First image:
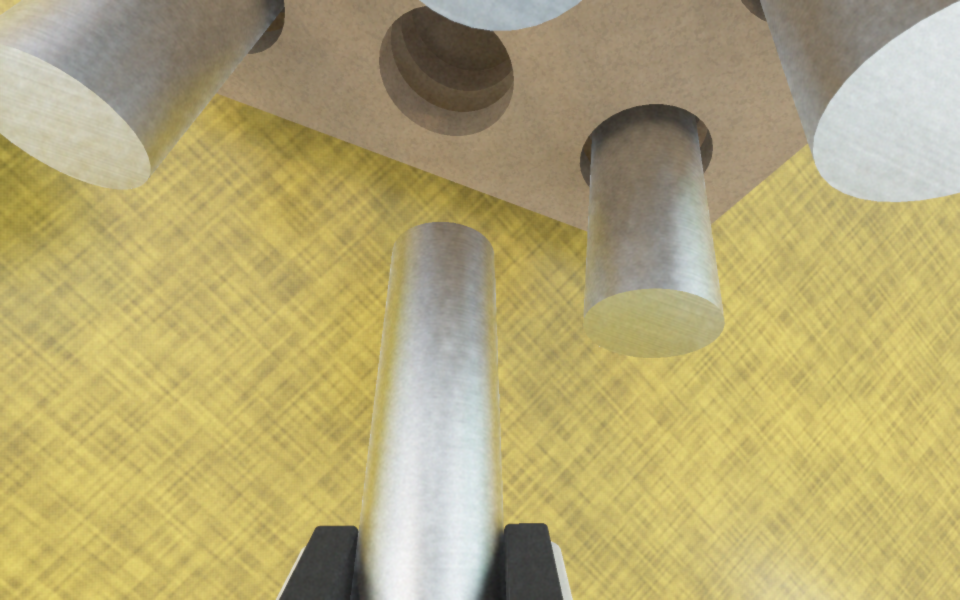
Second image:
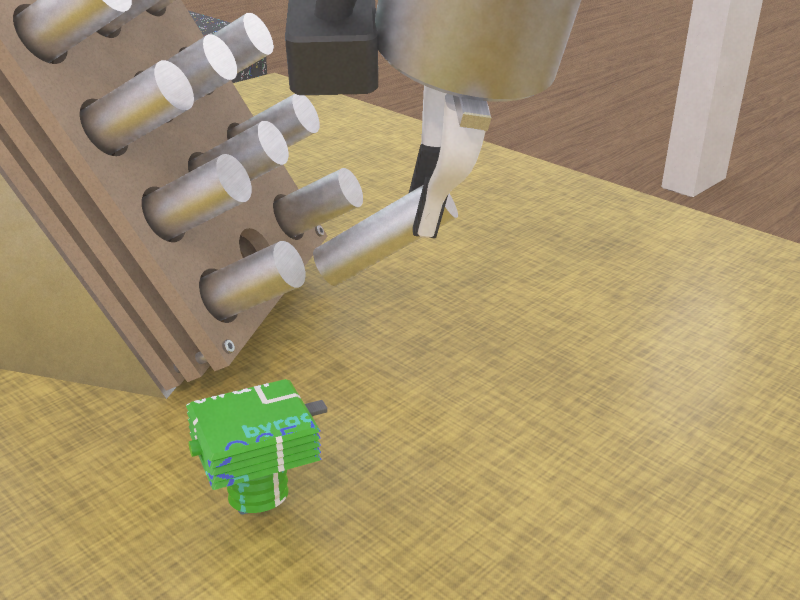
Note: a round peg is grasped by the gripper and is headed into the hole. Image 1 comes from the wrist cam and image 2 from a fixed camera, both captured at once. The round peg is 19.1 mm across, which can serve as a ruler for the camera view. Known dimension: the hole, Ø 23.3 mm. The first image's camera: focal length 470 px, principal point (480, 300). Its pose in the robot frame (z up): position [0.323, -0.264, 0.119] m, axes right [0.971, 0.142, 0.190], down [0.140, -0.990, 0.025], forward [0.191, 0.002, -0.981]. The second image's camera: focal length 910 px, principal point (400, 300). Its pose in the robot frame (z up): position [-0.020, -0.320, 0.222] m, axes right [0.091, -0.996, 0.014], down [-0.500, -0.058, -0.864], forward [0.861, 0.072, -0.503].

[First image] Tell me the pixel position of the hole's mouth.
(446, 78)
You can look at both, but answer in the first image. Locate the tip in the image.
(443, 256)
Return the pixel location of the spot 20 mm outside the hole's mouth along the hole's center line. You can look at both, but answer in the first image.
(419, 155)
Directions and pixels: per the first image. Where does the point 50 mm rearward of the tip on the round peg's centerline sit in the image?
(431, 558)
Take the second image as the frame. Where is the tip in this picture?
(326, 267)
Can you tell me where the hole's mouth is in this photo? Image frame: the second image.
(257, 253)
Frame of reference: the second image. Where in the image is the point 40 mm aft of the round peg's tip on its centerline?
(400, 223)
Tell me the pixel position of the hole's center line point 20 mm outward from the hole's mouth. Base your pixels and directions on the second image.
(292, 236)
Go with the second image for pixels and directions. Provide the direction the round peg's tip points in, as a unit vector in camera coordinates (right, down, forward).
[-0.83, 0.45, 0.33]
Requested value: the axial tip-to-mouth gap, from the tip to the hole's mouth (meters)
0.020 m
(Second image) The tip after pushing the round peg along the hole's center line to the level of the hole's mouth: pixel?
(290, 282)
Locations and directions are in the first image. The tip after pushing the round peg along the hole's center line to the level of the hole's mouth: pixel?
(462, 183)
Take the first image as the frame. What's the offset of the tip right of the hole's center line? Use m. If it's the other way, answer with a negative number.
0.009
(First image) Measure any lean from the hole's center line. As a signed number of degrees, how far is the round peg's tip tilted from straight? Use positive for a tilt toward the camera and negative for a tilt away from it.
-3°
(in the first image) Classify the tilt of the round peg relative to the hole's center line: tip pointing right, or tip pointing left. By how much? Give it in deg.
left, 9 deg
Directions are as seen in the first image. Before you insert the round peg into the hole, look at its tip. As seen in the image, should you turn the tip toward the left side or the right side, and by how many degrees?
The right side, 9 degrees
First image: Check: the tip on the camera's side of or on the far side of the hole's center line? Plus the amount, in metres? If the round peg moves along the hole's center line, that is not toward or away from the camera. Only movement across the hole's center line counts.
far side, 0.022 m
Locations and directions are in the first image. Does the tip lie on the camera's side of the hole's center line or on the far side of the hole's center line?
far side
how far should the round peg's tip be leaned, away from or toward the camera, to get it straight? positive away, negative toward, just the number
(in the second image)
+8°
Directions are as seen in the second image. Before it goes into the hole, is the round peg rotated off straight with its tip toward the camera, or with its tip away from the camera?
It's rotated with its tip toward the camera.
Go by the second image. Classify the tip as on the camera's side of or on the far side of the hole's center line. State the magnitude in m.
far side, 0.015 m
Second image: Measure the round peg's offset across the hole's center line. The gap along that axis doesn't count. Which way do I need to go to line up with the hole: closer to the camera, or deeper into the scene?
Closer to the camera.
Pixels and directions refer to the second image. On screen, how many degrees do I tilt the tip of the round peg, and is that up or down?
6°, up
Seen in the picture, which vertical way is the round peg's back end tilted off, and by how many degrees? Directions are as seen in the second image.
Up, 6°
